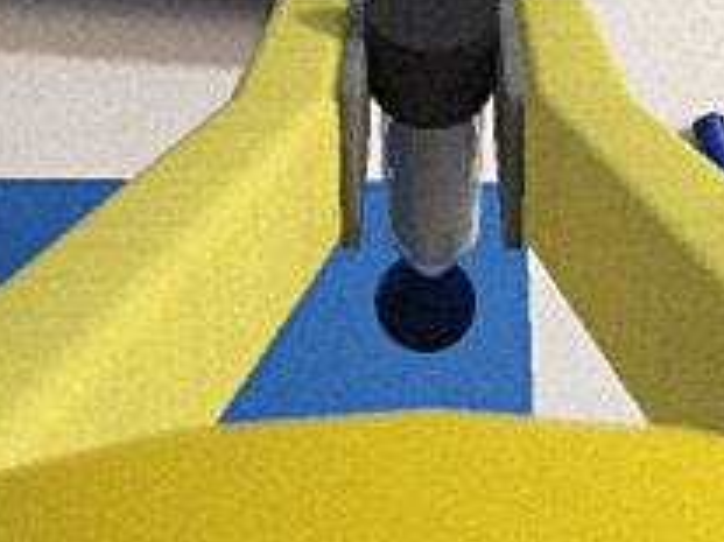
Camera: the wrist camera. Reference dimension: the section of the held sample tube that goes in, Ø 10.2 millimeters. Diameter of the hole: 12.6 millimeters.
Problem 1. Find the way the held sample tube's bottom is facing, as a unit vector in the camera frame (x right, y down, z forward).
[0.00, 0.57, 0.82]

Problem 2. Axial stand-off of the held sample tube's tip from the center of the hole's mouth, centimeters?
Can't tell exactly when looking along the axis: probably 0.50 to 2.90 cm. A side view would help.

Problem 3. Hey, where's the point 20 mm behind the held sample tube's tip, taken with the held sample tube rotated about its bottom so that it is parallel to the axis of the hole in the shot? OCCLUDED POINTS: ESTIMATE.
(450, 223)

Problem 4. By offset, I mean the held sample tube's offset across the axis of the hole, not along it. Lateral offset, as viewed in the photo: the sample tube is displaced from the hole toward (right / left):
Left

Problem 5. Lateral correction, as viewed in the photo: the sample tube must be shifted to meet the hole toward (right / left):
Right

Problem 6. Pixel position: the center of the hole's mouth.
(425, 302)

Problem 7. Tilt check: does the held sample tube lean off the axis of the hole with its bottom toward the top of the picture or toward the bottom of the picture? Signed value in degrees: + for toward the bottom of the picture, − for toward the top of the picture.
+17

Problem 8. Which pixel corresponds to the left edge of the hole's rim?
(374, 301)

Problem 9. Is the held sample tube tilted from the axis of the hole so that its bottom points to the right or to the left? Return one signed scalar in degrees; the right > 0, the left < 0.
+5

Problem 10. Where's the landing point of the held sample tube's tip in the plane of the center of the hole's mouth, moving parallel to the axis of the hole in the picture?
(414, 306)

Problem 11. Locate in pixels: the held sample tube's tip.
(431, 266)
